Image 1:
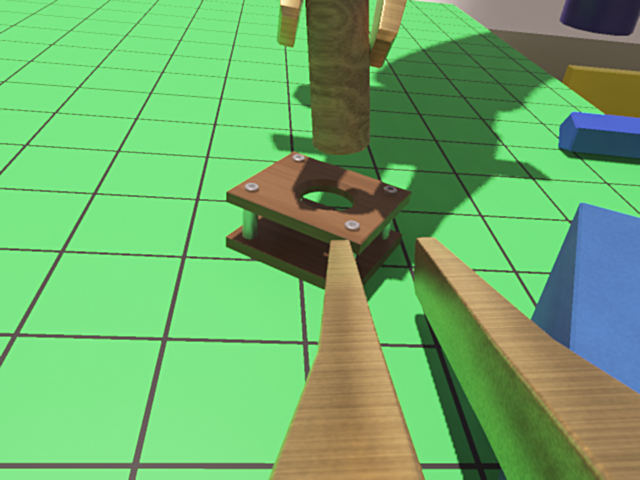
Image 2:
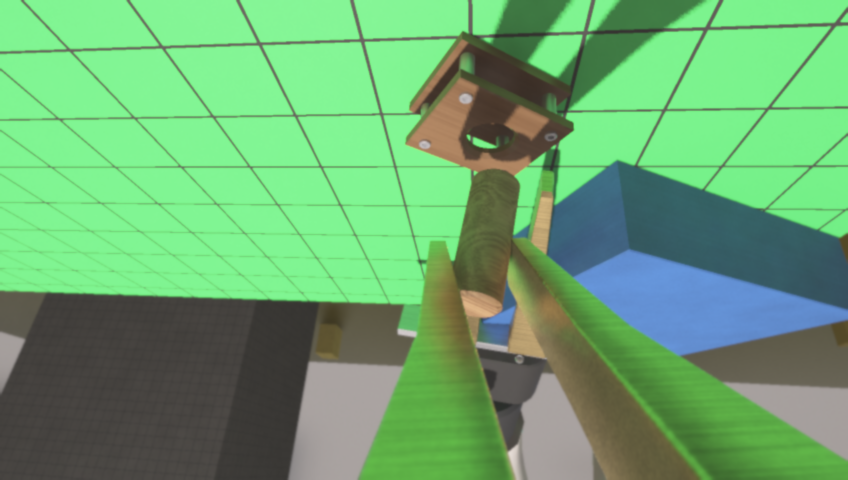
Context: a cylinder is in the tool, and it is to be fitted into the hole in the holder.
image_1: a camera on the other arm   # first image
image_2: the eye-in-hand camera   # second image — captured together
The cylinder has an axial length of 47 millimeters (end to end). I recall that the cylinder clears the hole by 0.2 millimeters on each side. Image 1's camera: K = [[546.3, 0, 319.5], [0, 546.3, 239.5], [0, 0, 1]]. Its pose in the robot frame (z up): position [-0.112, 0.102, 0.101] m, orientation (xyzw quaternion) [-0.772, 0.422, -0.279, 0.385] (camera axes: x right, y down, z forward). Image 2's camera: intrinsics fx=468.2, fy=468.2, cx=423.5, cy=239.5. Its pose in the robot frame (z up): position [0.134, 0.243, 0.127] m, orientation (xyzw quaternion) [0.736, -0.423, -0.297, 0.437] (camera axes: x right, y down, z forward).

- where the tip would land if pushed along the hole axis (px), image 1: (334, 195)
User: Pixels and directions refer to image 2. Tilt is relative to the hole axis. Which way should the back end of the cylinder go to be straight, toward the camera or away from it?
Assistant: Away from the camera, by 5°.
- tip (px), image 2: (496, 182)
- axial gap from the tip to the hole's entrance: 16.5 mm
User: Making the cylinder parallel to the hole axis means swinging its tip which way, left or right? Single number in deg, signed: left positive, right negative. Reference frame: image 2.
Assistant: +8
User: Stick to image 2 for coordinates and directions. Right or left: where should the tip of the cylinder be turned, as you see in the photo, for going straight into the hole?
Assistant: left
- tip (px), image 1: (341, 146)
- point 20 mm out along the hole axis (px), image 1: (335, 133)
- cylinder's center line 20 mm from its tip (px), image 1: (339, 76)
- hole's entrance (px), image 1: (327, 194)
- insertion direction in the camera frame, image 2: [0.07, -0.89, 0.44]
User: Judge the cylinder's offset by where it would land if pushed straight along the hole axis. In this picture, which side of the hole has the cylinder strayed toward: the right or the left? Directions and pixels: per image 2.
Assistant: It has strayed toward the right.
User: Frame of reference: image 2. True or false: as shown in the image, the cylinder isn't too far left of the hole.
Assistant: True
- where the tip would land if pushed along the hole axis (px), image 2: (496, 143)
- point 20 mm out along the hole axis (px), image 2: (490, 189)
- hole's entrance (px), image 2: (490, 142)
